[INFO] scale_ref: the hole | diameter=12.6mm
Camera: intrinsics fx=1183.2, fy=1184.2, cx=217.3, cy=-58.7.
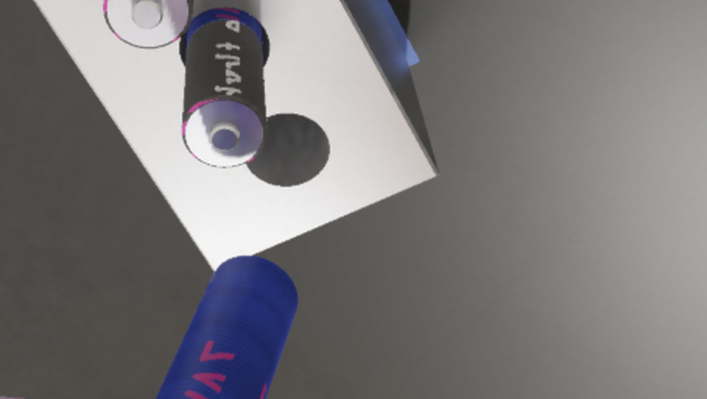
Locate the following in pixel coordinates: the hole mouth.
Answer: [286, 150]
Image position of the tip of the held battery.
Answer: [255, 290]
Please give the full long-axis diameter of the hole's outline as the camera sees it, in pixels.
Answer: 88 px
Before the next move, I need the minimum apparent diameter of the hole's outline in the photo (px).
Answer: 74 px
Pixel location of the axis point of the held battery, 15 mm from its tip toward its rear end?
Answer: [219, 380]
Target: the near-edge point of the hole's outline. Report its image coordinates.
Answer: [284, 112]
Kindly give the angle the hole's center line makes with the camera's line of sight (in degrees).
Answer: 33.9°
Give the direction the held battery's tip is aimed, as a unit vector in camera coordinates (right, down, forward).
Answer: [0.28, -0.37, 0.88]
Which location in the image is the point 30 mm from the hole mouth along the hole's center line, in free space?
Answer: [298, 290]
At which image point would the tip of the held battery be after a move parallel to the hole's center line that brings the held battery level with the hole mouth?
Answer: [249, 133]
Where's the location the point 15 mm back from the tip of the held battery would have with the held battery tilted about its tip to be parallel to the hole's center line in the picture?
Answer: [258, 386]
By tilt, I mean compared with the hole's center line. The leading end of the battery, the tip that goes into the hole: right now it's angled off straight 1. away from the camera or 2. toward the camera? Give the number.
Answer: 1
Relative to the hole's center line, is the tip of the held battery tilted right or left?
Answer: right
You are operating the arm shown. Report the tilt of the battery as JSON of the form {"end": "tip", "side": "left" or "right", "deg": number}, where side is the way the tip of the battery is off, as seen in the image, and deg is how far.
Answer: {"end": "tip", "side": "right", "deg": 16.0}
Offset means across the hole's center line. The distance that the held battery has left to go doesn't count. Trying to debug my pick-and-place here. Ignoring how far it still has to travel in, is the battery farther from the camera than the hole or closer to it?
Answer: Closer
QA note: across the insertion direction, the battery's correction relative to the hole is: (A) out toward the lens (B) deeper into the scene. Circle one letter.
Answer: B
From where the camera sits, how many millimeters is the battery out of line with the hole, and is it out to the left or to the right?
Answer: 5 mm, to the left
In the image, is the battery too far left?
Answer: Yes
